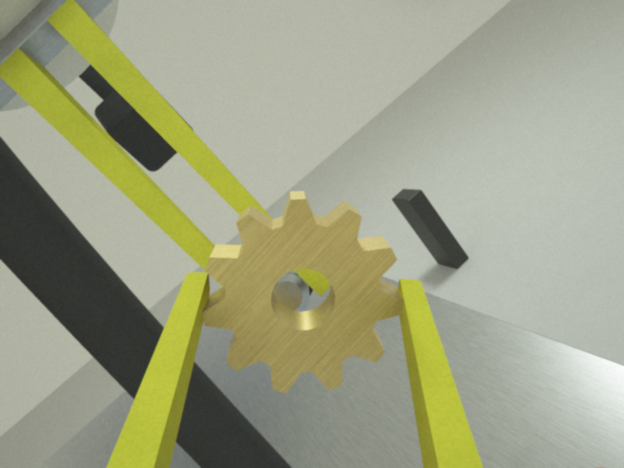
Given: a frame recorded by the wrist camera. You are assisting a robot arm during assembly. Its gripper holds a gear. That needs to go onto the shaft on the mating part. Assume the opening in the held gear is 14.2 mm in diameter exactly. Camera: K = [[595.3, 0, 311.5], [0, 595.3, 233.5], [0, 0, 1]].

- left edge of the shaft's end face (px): (270, 297)
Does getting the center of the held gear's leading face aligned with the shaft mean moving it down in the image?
yes
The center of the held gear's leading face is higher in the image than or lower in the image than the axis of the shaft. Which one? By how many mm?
higher, 5 mm
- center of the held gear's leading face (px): (301, 283)
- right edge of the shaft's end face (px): (302, 297)
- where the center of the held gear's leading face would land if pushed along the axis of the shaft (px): (301, 279)
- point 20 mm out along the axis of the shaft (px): (284, 305)
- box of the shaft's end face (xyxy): [271, 281, 302, 312]
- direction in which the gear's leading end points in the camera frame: [-0.05, -0.21, 0.98]
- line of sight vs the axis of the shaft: 5.5°
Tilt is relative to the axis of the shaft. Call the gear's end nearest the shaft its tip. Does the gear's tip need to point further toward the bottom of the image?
Yes
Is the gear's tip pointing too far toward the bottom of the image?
No
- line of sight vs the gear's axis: 16.8°
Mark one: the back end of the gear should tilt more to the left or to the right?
left
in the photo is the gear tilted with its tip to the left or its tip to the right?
left
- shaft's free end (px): (286, 297)
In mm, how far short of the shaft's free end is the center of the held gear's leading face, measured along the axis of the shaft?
Can't tell exactly when looking along the axis: roughly 9 to 26 mm. A side view would help.
